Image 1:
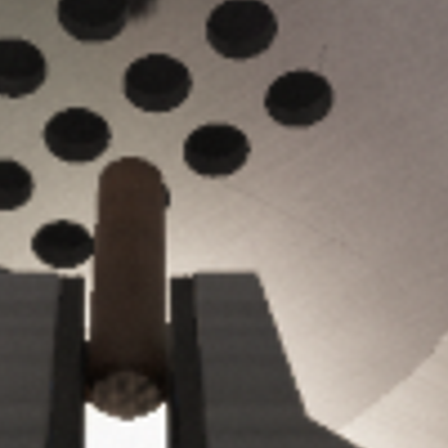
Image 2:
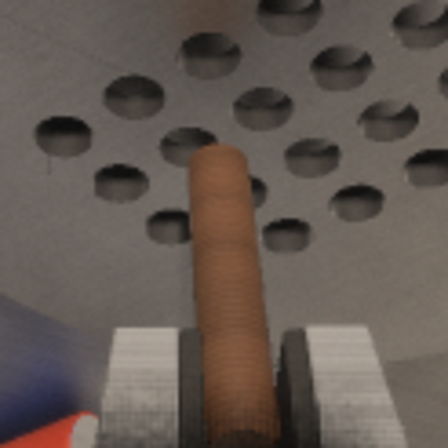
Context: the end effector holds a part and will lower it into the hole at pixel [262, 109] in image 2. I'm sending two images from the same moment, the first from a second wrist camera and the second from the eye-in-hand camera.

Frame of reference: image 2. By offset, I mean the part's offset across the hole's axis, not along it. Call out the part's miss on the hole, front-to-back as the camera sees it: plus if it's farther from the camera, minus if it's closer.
-1.0 mm

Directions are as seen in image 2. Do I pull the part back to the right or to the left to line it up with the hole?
right
